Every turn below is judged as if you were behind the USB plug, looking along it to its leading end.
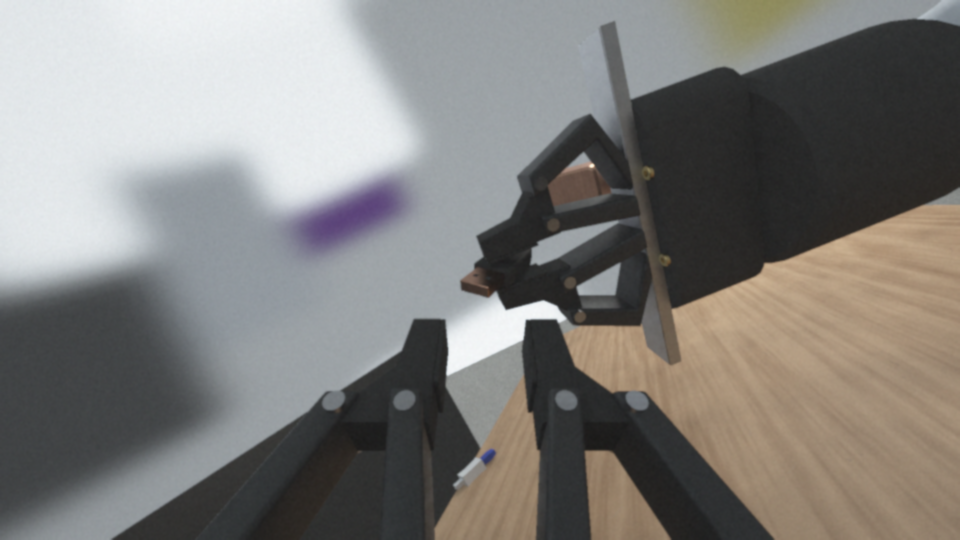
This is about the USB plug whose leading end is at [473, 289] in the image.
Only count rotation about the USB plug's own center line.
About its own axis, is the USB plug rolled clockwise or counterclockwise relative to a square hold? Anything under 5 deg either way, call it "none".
Counterclockwise
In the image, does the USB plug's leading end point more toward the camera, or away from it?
Toward
